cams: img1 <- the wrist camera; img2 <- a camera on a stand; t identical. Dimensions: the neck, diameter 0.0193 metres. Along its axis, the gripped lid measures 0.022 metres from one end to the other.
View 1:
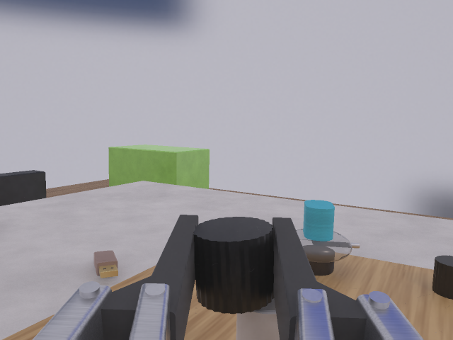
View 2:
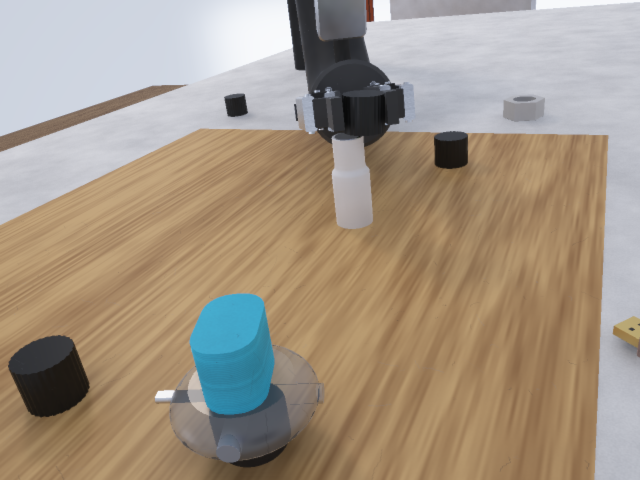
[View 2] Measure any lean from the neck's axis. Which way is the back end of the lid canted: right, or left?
It's canted right.

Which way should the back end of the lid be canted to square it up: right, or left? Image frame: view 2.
It should be canted left.

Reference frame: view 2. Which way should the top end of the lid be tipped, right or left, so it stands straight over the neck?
It should be tipped left.

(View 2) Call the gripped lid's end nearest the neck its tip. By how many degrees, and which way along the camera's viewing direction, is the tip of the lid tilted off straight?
2.7° toward the camera

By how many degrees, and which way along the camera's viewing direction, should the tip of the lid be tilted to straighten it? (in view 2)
2.7° away from the camera

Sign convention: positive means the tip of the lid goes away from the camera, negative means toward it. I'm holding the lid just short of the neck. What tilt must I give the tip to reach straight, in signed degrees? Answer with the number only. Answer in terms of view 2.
2.7

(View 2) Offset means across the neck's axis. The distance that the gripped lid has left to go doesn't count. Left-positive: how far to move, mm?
10 mm

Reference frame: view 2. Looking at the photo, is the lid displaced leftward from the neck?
No
